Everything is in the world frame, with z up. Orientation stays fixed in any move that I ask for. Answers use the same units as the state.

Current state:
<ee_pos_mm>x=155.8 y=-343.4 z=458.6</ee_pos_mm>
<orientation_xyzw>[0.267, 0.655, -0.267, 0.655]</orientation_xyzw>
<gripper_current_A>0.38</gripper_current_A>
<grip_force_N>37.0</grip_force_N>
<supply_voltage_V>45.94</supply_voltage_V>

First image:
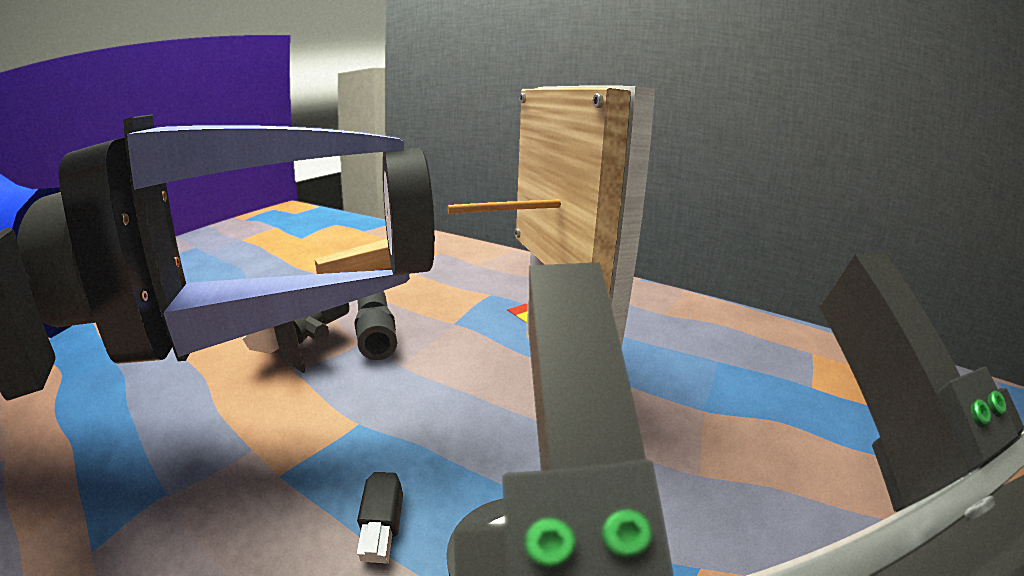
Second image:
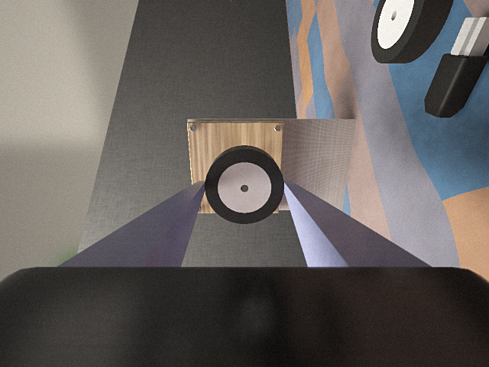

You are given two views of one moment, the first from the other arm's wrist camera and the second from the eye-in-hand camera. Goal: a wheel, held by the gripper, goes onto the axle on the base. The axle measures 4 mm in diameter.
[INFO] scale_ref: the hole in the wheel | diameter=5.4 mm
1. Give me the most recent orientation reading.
[0.267, 0.655, -0.267, 0.655]
